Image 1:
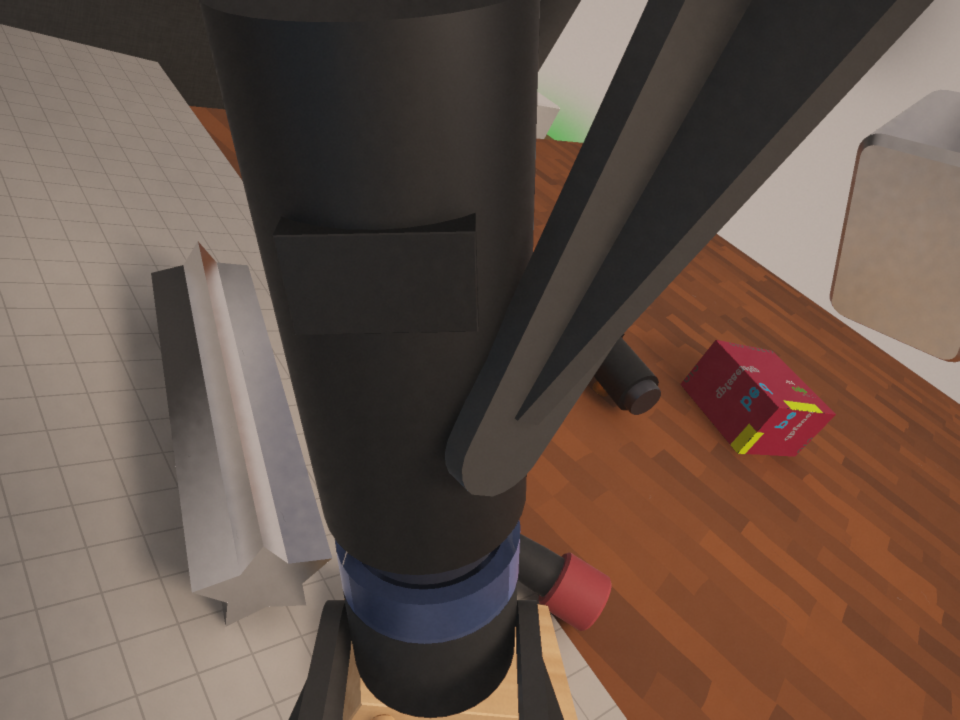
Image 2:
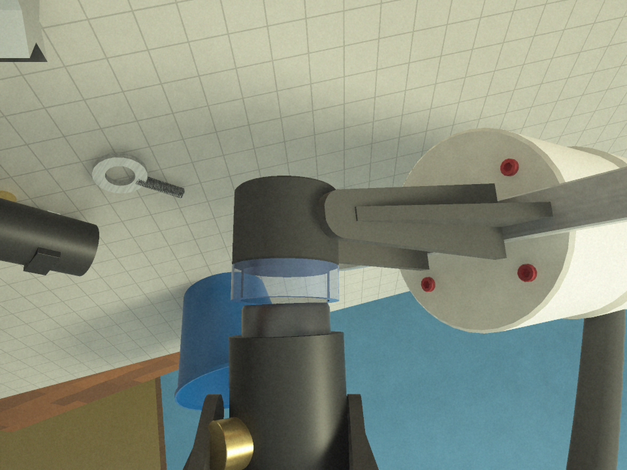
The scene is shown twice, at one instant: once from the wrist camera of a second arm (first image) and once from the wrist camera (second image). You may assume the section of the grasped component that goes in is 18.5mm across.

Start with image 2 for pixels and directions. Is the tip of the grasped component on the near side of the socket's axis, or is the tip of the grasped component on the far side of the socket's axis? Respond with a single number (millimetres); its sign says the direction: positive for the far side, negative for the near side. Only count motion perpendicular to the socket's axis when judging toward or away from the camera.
0

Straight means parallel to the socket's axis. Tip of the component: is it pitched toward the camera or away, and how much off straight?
Toward, 3°

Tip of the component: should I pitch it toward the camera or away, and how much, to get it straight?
Away, 3°

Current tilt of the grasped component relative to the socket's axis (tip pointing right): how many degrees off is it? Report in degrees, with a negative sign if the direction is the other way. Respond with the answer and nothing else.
-2

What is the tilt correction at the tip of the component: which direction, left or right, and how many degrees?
Right, 2°
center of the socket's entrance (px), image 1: (428, 526)
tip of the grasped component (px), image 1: (428, 522)
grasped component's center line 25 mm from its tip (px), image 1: (412, 363)
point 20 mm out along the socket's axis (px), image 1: (420, 398)
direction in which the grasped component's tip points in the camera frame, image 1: [0.02, 0.78, 0.62]
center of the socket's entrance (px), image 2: (285, 300)
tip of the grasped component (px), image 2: (285, 304)
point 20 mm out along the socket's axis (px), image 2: (284, 400)
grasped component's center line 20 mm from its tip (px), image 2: (288, 403)
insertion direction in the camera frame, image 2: [0.00, -0.98, 0.22]
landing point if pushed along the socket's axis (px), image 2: (285, 300)
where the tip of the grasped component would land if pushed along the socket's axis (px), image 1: (428, 526)
